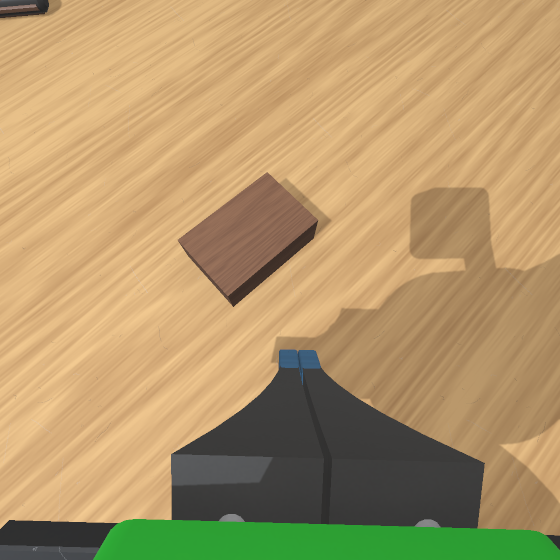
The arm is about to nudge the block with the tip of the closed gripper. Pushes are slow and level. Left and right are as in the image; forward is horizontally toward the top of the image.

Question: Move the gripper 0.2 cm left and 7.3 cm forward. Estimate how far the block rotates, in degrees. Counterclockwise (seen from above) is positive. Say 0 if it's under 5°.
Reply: 28

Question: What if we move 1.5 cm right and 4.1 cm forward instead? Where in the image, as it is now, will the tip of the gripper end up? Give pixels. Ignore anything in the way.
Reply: [324, 284]

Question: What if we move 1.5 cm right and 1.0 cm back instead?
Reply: [328, 386]
